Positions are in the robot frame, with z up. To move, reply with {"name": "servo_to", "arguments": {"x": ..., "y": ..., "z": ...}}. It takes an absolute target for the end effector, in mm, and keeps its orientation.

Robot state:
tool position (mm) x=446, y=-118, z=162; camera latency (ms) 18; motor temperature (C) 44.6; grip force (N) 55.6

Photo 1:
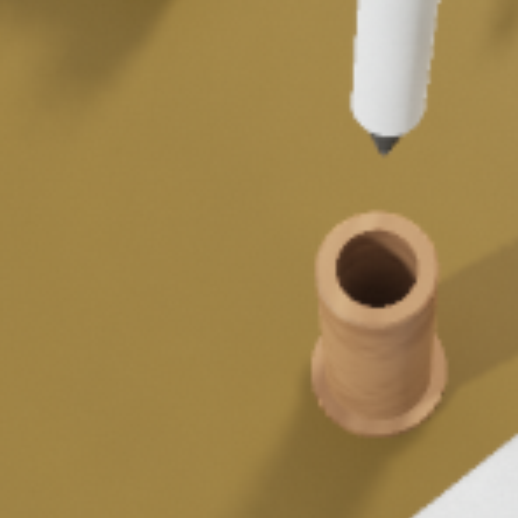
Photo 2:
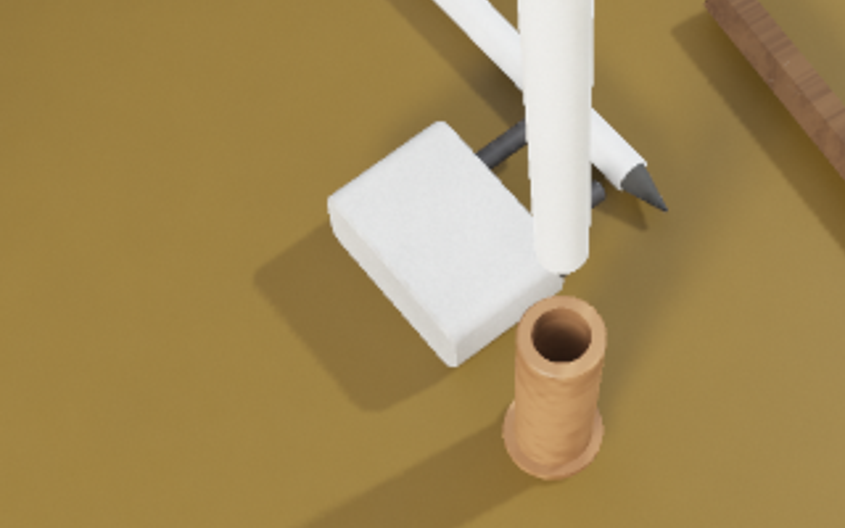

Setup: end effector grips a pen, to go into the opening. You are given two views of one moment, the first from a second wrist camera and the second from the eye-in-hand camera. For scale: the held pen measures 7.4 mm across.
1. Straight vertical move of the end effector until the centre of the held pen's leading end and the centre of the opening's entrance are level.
{"name": "servo_to", "arguments": {"x": 446, "y": -118, "z": 135}}
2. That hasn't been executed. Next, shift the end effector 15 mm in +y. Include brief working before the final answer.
Now at x=446, y=-118, z=162
Move by x=0, y=15, z=0
x: 446 + 0 = 446
y: -118 + 15 = -103
z: 162 + 0 = 162
Answer: {"name": "servo_to", "arguments": {"x": 446, "y": -103, "z": 162}}
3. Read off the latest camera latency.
18 ms
